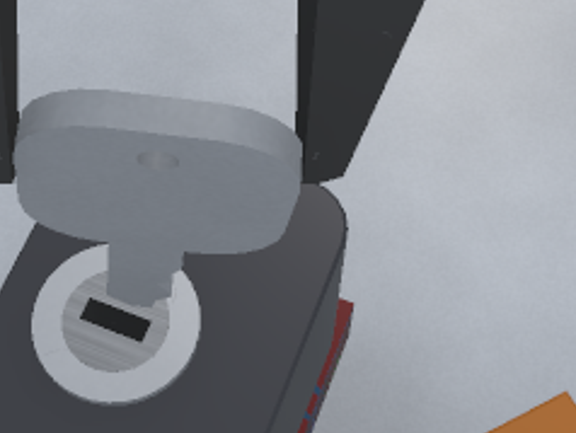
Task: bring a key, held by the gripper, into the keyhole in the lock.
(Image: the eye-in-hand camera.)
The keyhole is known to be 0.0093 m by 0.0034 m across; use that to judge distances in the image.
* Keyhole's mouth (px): (115, 319)
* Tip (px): (142, 296)
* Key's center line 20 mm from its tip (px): (149, 236)
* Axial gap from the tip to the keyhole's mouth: 11.8 mm
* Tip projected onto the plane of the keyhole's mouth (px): (150, 329)

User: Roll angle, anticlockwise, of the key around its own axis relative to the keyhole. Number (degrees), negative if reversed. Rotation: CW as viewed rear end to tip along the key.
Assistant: 17.5

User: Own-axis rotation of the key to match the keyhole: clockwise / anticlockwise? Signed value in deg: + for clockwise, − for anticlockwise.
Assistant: 17.5

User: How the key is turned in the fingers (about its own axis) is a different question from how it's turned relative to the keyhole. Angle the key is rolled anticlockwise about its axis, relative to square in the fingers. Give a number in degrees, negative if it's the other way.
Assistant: -6.1

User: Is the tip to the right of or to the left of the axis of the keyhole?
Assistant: Right

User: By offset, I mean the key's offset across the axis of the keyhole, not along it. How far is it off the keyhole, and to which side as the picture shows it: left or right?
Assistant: 4.2 mm to the right

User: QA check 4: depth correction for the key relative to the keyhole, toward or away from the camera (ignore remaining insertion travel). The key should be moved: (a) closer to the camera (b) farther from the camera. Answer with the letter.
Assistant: b

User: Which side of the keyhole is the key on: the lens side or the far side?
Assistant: the lens side

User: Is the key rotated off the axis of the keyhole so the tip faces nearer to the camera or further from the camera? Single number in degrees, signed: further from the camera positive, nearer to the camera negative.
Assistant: 5.2

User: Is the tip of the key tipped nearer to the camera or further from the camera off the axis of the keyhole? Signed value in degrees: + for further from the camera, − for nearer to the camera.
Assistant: 5.2
